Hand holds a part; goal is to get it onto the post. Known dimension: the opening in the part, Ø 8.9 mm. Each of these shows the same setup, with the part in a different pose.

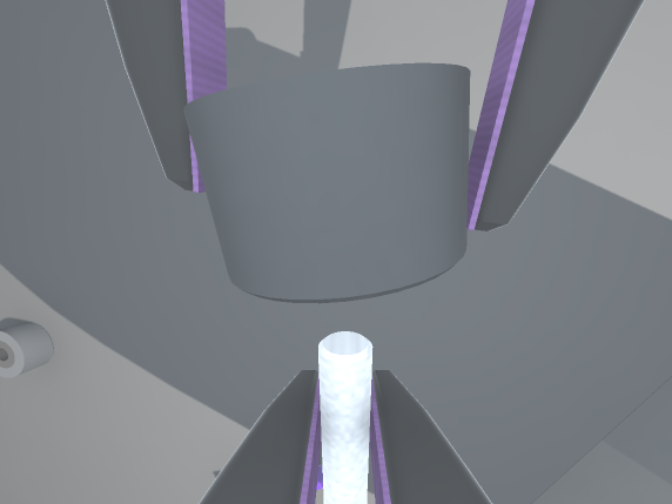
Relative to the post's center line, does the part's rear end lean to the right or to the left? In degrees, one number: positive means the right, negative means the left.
-7
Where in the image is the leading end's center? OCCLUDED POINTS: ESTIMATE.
(346, 256)
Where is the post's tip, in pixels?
(345, 342)

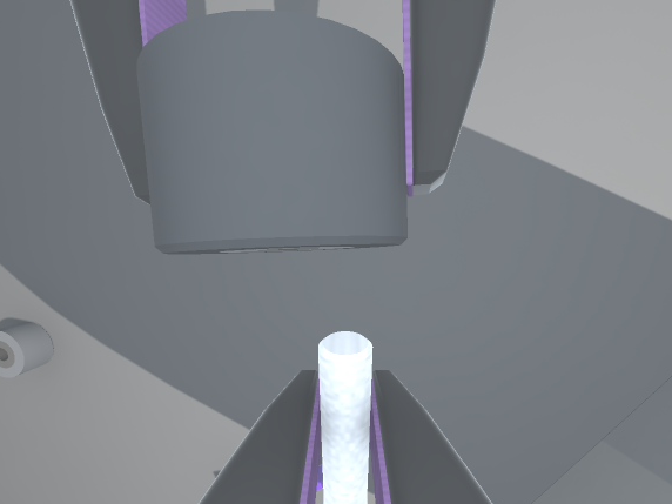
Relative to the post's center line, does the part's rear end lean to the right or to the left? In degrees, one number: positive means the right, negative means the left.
-1
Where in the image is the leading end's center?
(288, 249)
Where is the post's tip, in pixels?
(345, 342)

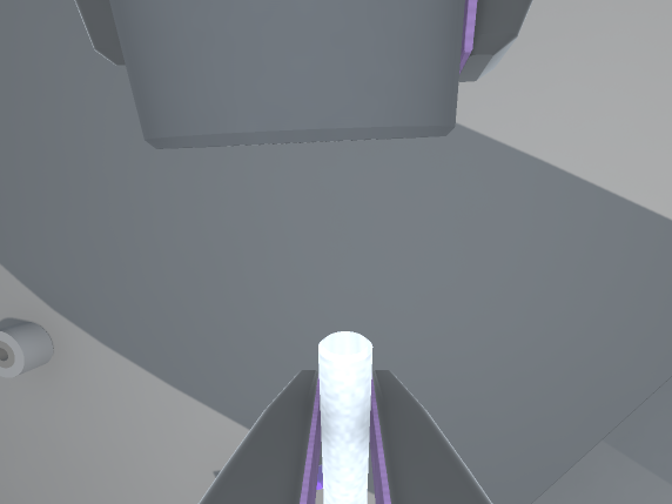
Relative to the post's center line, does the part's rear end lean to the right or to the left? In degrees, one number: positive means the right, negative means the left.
-2
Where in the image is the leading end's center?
(306, 142)
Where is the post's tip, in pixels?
(345, 342)

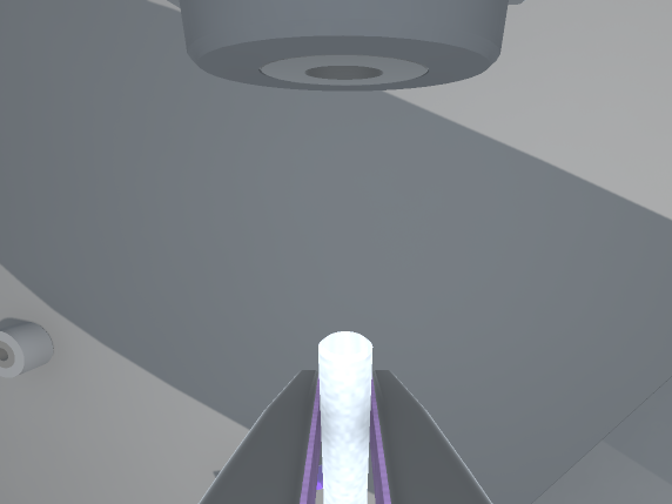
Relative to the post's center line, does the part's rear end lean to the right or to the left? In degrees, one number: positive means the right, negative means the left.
0
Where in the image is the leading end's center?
(344, 73)
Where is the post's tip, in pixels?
(345, 342)

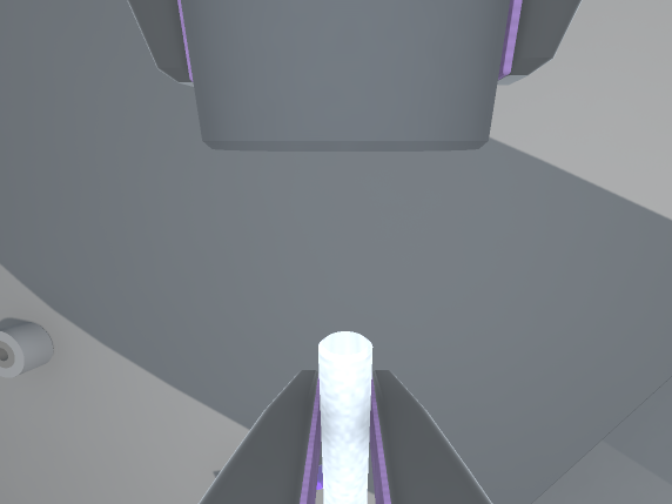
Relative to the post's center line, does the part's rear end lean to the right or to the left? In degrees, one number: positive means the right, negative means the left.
0
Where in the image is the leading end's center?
(345, 147)
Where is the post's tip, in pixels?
(345, 342)

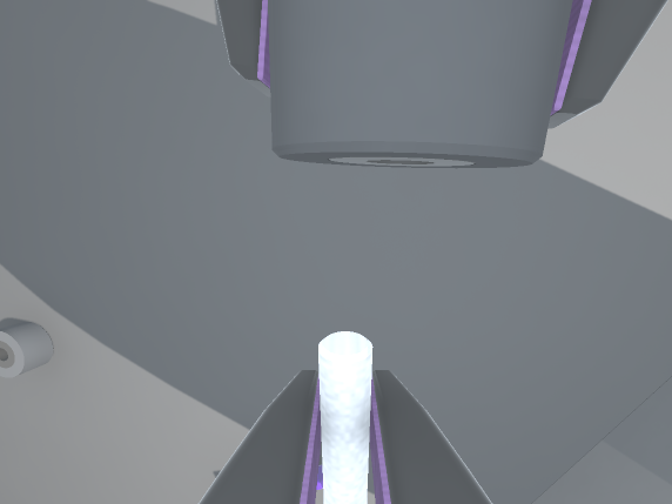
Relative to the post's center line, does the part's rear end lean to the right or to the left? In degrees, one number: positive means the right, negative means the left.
1
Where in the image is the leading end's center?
(399, 162)
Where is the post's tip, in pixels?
(345, 342)

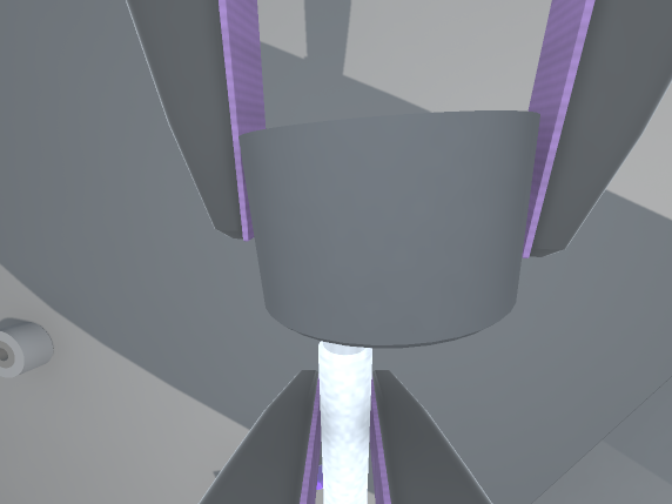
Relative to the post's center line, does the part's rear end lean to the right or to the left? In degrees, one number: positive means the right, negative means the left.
-4
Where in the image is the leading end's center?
(385, 290)
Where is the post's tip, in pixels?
(345, 342)

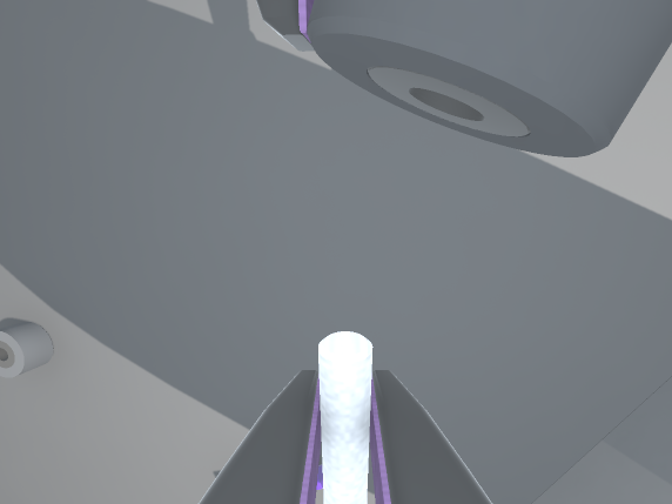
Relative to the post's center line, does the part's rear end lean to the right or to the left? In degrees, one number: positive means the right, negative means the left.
20
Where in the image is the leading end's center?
(445, 105)
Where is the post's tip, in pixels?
(345, 342)
